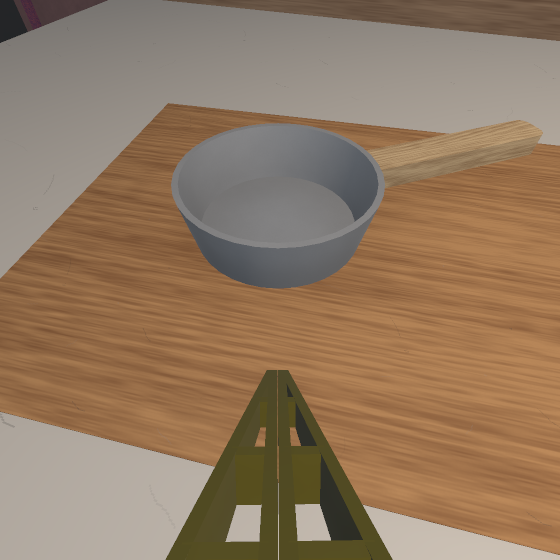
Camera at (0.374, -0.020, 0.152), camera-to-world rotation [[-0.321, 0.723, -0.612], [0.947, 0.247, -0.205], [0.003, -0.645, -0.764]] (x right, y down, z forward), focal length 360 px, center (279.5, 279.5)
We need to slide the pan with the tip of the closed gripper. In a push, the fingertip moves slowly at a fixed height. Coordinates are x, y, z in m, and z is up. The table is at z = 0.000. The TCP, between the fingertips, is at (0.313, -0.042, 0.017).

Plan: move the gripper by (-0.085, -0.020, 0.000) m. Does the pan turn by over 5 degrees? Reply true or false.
false
